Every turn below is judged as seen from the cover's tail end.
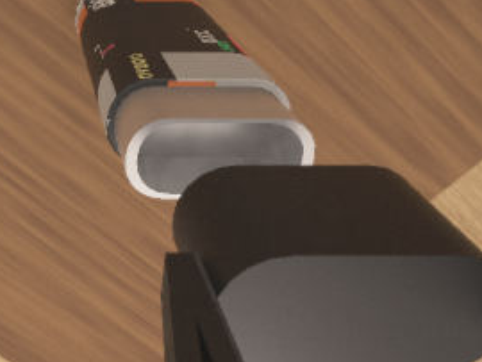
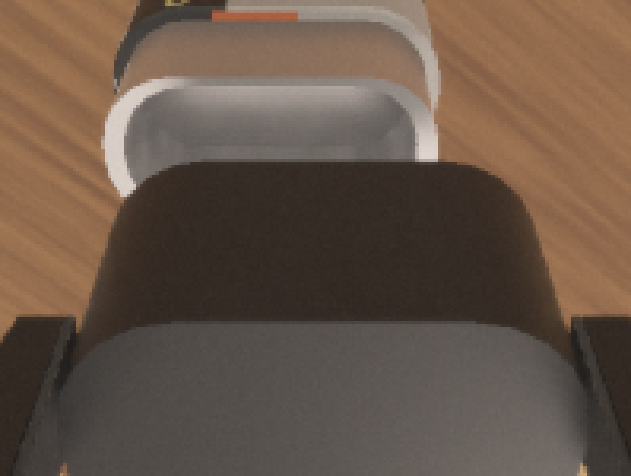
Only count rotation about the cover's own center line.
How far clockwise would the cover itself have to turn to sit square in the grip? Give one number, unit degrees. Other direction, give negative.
0
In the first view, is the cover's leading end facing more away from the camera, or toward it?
Away
